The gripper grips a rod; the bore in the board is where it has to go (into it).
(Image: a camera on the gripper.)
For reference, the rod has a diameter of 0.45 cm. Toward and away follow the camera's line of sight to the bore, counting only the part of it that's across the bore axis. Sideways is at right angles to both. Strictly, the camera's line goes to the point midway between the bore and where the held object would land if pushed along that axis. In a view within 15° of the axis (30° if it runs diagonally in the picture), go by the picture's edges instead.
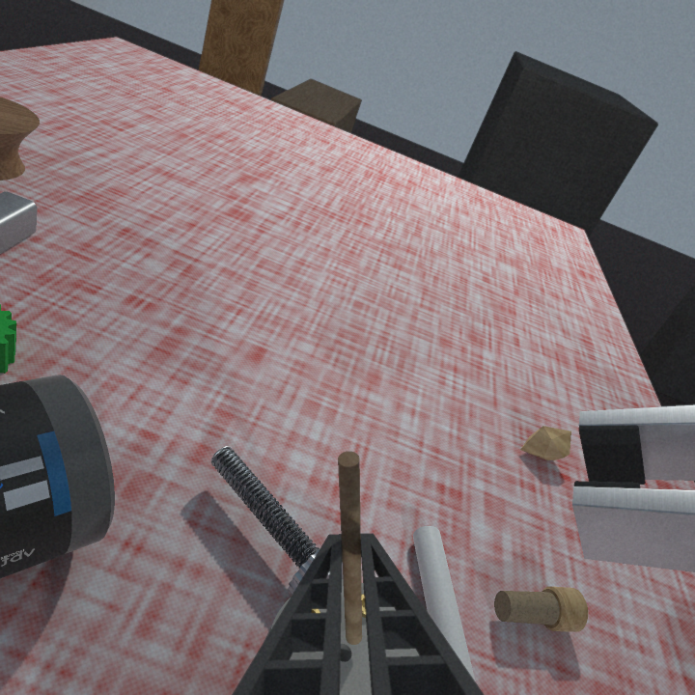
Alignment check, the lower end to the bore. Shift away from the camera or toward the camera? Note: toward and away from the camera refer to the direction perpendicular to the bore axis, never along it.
toward
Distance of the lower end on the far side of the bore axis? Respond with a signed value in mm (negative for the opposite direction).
4
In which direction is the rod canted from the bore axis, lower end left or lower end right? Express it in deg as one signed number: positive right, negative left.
17
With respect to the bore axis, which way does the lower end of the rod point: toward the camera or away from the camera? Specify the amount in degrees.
away, 11°
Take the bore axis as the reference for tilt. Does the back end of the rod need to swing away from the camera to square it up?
Yes
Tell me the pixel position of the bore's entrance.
(343, 652)
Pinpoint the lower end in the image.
(353, 636)
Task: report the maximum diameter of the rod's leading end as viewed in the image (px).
17 px
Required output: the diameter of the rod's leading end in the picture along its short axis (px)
16 px
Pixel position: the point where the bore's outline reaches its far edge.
(347, 645)
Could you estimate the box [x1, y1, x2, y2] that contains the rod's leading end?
[345, 628, 362, 644]
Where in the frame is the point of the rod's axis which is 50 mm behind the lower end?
(350, 513)
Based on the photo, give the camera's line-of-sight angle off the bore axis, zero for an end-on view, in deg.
33°
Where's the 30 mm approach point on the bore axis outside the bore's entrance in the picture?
(383, 589)
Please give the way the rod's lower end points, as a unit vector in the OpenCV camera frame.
[0.02, 0.82, 0.57]
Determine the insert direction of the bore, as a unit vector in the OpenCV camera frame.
[-0.33, 0.77, 0.54]
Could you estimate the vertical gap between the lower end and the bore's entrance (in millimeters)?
3 mm
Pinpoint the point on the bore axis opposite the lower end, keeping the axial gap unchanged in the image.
(347, 646)
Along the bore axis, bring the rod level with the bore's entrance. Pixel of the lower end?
(350, 642)
